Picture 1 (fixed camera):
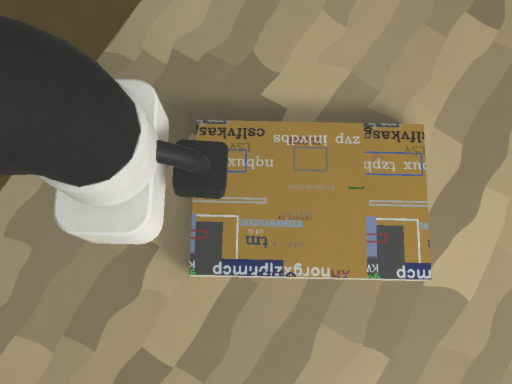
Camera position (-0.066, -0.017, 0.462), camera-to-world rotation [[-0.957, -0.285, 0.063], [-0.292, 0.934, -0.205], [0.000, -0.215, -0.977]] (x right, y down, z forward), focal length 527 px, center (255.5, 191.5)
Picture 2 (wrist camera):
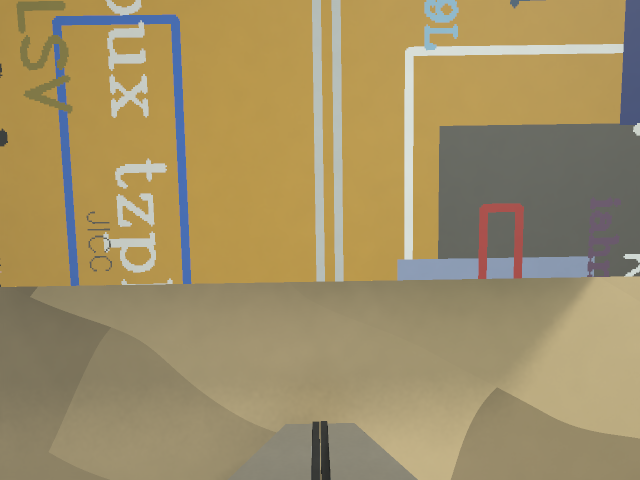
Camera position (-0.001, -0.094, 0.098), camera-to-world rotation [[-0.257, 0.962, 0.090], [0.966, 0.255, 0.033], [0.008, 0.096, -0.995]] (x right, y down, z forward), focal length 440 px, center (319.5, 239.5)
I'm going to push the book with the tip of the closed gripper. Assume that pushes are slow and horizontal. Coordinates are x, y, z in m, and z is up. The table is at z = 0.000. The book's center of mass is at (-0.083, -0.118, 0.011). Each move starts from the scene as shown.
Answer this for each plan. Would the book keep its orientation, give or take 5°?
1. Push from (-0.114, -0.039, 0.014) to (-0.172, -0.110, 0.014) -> No.
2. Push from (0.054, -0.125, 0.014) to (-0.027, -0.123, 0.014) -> Yes.
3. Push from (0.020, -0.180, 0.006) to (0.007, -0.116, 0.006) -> No.
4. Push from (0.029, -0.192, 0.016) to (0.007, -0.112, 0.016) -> No.
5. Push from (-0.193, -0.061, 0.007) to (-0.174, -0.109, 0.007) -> No.
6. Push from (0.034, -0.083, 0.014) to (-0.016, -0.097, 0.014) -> Yes.
